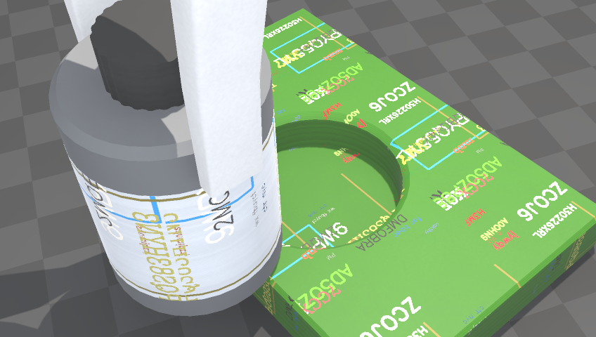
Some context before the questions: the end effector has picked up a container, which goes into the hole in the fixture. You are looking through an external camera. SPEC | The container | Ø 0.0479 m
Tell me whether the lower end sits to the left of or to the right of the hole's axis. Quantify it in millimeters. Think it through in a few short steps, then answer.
Lower end at (197, 244), hole at (315, 174)
Gap along the axis ≈ 1.1 mm
Pushed straight in, it lands at (198, 246)
Its miss has a component of 124.2 px to the left
Scale that way ≈ 3.41 px/mm
Offset = 124.2 / 3.41 = 36.4 mm
Final answer: Left, 36.4 mm

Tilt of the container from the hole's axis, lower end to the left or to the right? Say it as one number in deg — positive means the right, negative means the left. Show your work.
Lower end at (197, 244)
50 mm back along its center line: (170, 119)
If it were straight, that would be at (169, 113)
The difference has a component of 0.8 px to the right
At about 4.37 px/mm, that's 0.8 / 4.37 = 0.2 mm
Its top leans asin(0.2 / 50) = 0° that way
Final answer: 0

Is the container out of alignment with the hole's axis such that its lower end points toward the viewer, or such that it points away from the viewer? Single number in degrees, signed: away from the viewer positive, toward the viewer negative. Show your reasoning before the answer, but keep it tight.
If it were straight, the container would be seen about 38° from end-on
It's seen about 36° from end-on
Its top leans 38 - 36 = 2° toward the viewer, so its lower end points away from the viewer
Final answer: 2

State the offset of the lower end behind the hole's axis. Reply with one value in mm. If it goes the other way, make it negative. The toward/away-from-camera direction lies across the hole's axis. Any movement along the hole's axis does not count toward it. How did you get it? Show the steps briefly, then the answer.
Lower end at (197, 244), hole at (315, 174)
Gap along the axis ≈ 1.1 mm
Pushed straight in, it lands at (198, 246)
Its miss has a component of 58.3 px toward the viewer
Scale that way ≈ 2.59 px/mm
Offset = 58.3 / 2.59 = 22.5 mm
Final answer: -22.5

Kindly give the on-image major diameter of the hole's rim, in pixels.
174 px

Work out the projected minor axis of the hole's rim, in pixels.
128 px

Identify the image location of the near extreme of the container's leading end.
(200, 312)

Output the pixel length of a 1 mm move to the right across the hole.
3.3

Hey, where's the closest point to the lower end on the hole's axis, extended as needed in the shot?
(315, 171)
